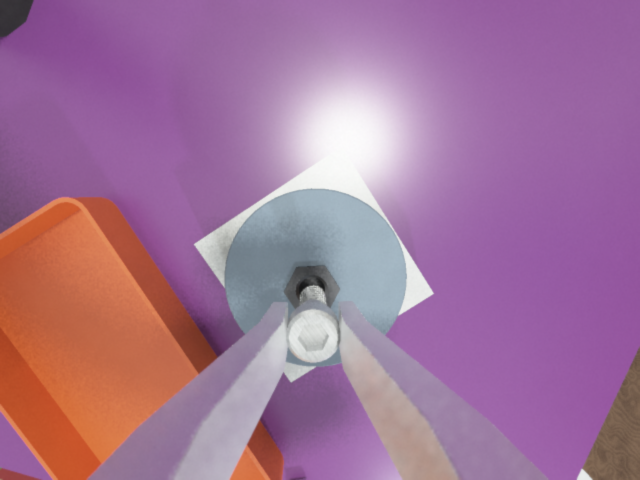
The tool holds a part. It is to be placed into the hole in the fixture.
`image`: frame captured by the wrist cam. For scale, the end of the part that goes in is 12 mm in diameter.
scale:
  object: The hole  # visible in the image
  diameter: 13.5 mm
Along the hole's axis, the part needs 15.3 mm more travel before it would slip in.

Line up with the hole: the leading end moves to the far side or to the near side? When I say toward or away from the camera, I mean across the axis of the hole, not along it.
Far side
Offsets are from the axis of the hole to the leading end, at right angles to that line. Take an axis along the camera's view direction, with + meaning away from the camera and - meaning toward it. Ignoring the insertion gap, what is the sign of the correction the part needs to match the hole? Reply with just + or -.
+
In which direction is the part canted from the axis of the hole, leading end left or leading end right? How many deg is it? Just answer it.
0°
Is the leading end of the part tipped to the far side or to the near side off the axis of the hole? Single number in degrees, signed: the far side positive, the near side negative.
0
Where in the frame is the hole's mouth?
(311, 290)
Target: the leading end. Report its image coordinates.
(312, 297)
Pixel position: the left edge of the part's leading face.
(300, 297)
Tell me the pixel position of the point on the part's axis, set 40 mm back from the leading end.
(313, 330)
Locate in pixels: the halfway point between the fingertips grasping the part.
(313, 323)
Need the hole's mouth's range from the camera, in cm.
18.3 cm
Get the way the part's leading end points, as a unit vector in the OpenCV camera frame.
[-0.01, -0.12, 0.99]
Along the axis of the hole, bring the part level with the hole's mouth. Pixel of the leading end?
(312, 289)
